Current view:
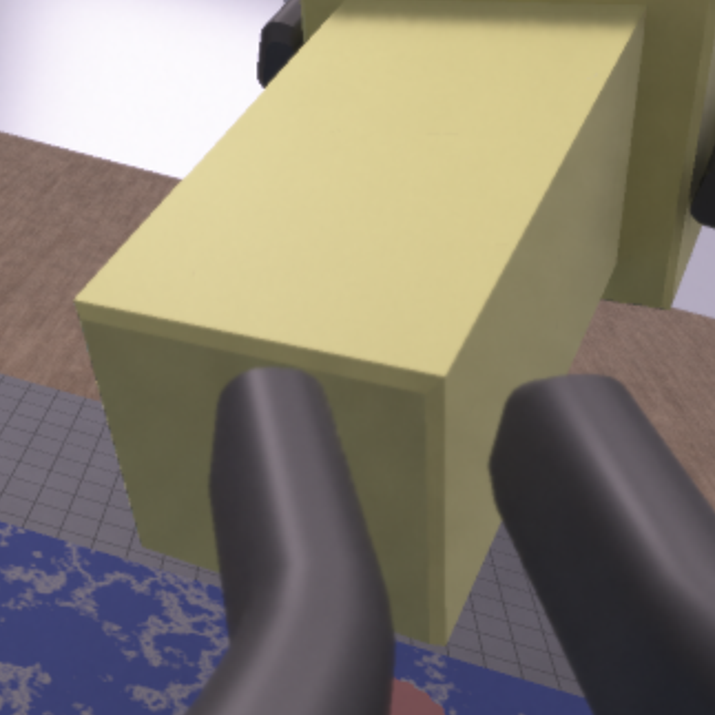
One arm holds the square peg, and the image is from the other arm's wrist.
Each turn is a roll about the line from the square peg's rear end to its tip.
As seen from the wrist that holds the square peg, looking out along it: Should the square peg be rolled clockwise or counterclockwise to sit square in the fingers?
counterclockwise
